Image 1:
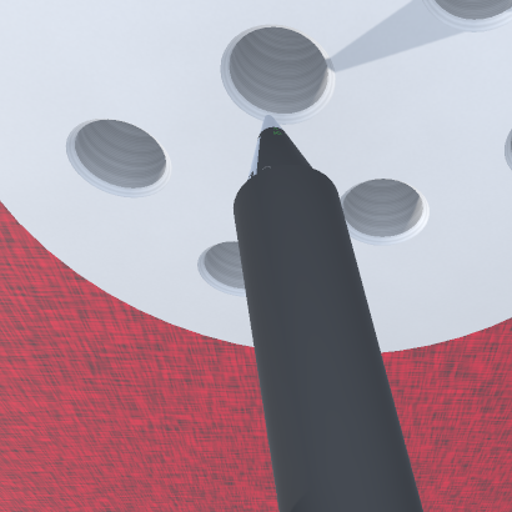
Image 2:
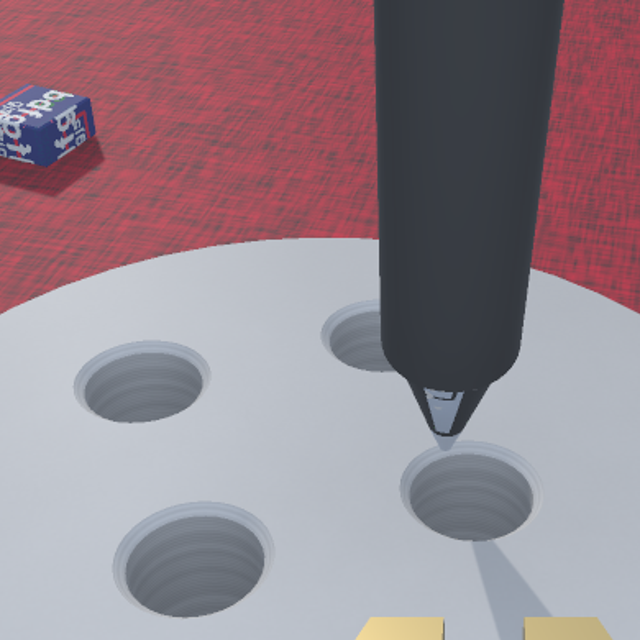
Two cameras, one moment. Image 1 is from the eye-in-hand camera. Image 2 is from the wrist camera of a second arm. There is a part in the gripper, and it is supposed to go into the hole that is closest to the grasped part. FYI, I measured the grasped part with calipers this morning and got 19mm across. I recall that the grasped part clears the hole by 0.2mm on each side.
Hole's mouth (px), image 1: x=278, y=77
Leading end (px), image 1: x=268, y=119
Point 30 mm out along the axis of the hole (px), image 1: x=266, y=186
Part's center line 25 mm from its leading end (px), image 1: x=287, y=207
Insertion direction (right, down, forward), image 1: [0.00, -0.85, 0.53]
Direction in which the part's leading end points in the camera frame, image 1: [-0.21, -0.82, 0.53]
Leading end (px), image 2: x=445, y=446
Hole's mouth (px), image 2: x=472, y=488
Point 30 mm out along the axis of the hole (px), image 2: x=484, y=331
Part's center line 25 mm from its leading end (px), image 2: x=451, y=337
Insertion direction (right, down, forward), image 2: [-0.06, 0.78, 0.63]
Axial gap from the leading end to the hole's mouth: 6.3 mm
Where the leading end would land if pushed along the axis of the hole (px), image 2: x=443, y=475
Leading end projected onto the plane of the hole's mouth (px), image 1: x=270, y=98
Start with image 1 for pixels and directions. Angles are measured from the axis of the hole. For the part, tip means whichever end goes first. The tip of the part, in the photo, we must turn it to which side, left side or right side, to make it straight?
right
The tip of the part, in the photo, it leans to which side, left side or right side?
left
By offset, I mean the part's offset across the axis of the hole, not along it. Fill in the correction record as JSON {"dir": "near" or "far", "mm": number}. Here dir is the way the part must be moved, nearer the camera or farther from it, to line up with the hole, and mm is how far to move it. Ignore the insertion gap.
{"dir": "near", "mm": 5.1}
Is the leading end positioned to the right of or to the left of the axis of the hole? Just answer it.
Left
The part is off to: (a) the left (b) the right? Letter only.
a
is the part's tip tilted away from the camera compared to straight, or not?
yes
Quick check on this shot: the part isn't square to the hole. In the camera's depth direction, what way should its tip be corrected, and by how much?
Toward the camera, 4°
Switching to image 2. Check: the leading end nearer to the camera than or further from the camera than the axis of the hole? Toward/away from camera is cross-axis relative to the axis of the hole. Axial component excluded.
Further
